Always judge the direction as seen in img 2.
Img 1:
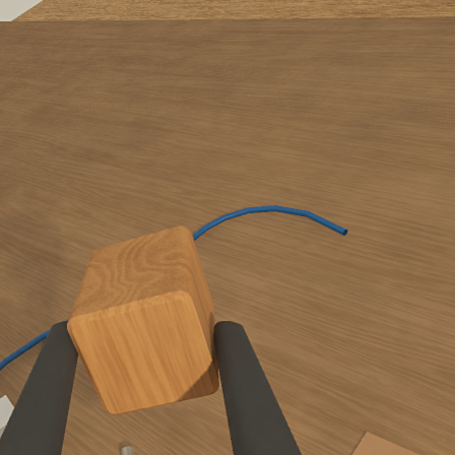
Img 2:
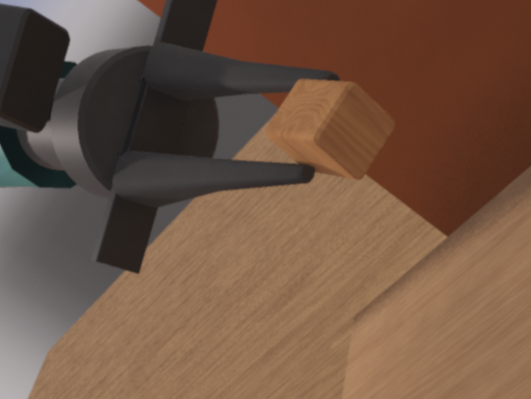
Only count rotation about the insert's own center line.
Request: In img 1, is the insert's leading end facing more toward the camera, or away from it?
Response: Away
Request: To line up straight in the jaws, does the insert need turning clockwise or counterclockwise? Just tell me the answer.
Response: Counterclockwise
